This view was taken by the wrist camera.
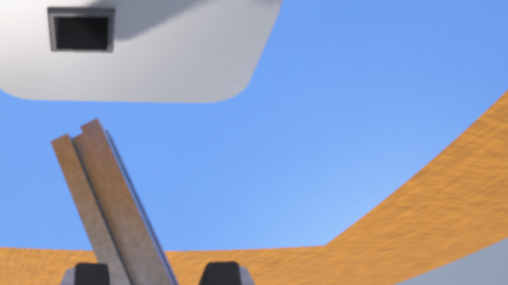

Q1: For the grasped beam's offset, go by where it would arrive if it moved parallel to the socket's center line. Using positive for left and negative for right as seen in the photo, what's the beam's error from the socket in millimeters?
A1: -1 mm
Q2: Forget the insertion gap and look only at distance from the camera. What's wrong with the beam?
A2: Too far from the camera.
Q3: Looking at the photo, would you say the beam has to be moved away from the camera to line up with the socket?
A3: No
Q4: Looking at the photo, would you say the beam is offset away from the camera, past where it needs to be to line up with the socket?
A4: Yes
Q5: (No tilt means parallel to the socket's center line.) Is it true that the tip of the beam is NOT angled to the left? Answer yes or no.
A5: no
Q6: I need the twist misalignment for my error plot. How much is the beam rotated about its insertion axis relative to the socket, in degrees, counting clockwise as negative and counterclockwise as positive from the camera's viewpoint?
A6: 19°
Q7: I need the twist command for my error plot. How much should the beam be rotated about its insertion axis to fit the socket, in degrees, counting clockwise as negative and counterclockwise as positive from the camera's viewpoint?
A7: -19°
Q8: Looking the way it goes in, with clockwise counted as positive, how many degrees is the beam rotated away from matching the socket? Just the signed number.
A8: -19
